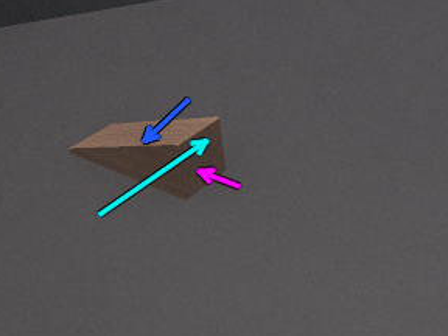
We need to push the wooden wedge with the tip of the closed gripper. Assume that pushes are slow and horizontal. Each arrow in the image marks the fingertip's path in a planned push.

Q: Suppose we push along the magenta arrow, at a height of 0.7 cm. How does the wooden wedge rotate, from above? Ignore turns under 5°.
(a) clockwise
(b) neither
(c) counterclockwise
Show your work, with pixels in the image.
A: The push goes from (238, 186) to (199, 171).
In the image, it goes mostly left.
The center of mass is at (159, 150). Projected to the push's height, it's at (160, 156).
The push's line passes through the center of mass.
Pushing left, through the center of mass, slides it with almost no turn.
Answer: b
